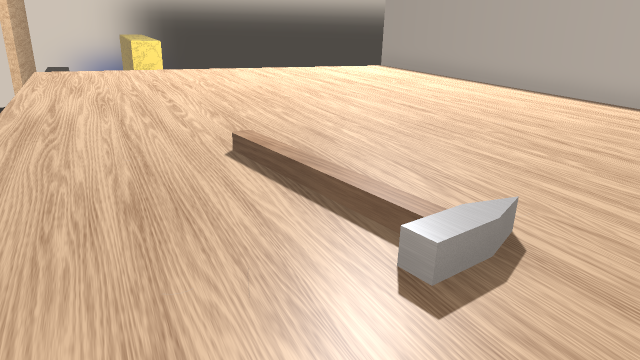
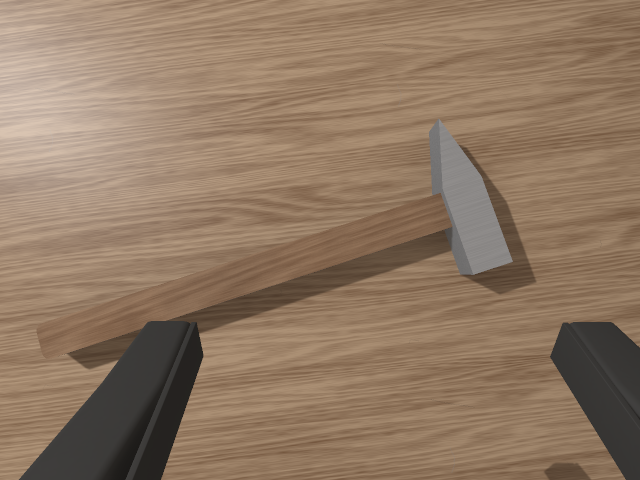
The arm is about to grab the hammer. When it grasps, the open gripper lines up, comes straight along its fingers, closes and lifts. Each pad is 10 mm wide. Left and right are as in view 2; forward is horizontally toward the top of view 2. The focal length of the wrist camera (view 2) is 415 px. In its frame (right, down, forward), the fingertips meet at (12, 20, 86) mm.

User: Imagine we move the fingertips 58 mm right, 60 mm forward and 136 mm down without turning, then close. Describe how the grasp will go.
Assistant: It's held firmly, and lifts cleanly.

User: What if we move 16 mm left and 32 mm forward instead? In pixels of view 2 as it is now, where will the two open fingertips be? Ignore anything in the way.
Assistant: (132, 187) and (474, 185)

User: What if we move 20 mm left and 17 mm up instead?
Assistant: (49, 354) and (487, 355)
